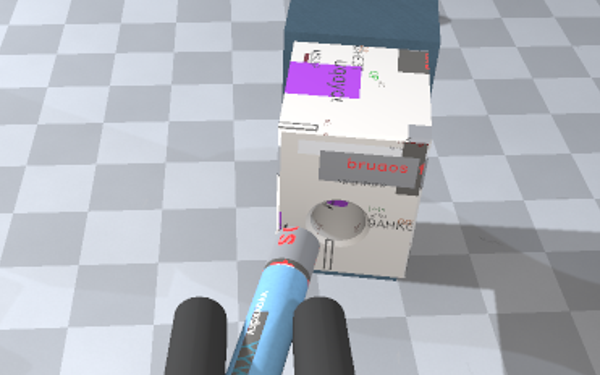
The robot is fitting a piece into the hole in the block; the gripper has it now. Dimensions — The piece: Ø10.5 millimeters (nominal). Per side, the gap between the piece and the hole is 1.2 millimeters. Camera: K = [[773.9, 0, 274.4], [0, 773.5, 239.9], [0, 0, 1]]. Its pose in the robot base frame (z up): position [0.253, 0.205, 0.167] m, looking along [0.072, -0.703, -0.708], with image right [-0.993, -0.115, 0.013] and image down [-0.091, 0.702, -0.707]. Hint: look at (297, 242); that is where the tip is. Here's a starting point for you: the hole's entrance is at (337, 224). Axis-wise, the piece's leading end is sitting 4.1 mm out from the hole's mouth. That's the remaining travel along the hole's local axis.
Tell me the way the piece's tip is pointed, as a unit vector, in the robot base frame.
[-0.13, -0.99, -0.01]

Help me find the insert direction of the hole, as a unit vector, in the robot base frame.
[0.00, -1.00, 0.00]

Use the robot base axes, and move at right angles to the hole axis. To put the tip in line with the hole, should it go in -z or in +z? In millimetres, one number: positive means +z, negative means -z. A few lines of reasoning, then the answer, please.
Move right ≈ 8.6 mm, along [-1.00, 0.00, -0.02]
Move away from the camera ≈ -3.2 mm, along [0.02, 0.00, -1.00]
z: 8.6 × -0.02 + -3.2 × -1.0 = 3.0 mm
Final answer: 3.0

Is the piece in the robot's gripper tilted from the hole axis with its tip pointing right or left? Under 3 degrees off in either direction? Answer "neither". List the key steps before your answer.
Tip at (297, 242)
30 mm back along its center line: (264, 343)
If it were straight, that would be at (284, 346)
The difference has a component of 19.8 px left
At about 4.93 px/mm, that's 19.8 / 4.93 = 4.0 mm
Its rear end leans asin(4.0 / 30) = 8° that way, so its tip points right
Final answer: right

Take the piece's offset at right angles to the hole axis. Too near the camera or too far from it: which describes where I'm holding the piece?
Too far from it.

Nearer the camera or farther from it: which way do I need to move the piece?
Nearer the camera.

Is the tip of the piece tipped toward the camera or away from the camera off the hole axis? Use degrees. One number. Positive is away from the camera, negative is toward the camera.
0

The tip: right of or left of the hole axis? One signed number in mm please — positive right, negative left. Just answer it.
-8.6

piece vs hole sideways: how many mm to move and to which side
8.6 mm, right

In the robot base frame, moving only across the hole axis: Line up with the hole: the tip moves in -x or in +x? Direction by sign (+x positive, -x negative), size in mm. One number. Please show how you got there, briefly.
Move right ≈ 8.6 mm, along [-1.00, 0.00, -0.02]
Move away from the camera ≈ -3.2 mm, along [0.02, 0.00, -1.00]
x: 8.6 × -1.0 + -3.2 × 0.02 = -8.7 mm
Final answer: -8.7
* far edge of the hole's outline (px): (335, 243)
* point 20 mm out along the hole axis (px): (332, 288)
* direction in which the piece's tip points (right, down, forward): [0.25, -0.68, 0.69]
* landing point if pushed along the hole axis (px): (299, 229)
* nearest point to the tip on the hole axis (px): (336, 236)
